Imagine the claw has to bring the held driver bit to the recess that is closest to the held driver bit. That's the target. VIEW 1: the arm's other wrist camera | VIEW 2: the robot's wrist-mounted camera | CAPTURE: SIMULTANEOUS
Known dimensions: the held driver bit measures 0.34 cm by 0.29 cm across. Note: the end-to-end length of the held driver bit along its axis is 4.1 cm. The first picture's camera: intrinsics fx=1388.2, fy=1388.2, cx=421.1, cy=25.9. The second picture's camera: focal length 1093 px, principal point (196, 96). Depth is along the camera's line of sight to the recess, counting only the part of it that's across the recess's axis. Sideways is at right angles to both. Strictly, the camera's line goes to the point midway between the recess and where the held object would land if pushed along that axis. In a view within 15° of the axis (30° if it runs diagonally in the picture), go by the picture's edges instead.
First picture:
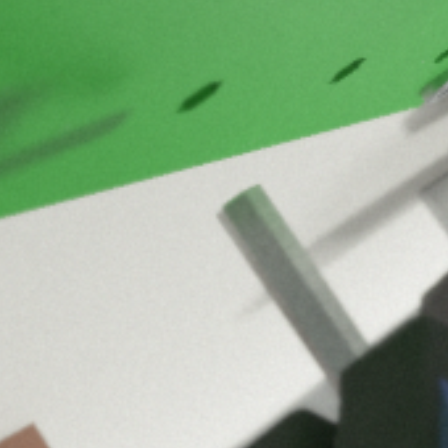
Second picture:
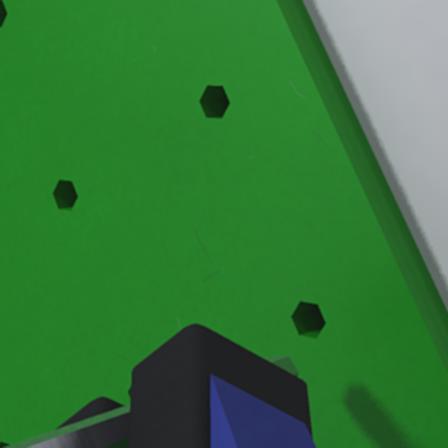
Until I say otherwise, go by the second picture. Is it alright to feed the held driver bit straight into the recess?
No. Turn the held driver bit 10° clockwise, as seen from its rear end. Shift the held driver bit 3.5 mm up in the image. Then guide it straight in.
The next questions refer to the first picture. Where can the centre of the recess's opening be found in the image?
(199, 97)
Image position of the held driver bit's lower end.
(236, 198)
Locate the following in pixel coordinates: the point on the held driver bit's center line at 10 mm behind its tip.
(329, 334)
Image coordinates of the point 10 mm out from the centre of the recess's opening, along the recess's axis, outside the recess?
(288, 222)
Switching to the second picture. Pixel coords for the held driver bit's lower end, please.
(283, 372)
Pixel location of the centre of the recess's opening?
(308, 319)
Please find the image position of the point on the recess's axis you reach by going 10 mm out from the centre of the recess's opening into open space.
(251, 340)
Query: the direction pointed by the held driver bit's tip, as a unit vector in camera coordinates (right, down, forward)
[0.57, 0.02, 0.82]
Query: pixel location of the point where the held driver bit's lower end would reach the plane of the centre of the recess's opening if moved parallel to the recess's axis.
(324, 355)
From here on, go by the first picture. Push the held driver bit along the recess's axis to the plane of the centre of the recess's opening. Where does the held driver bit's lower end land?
(169, 102)
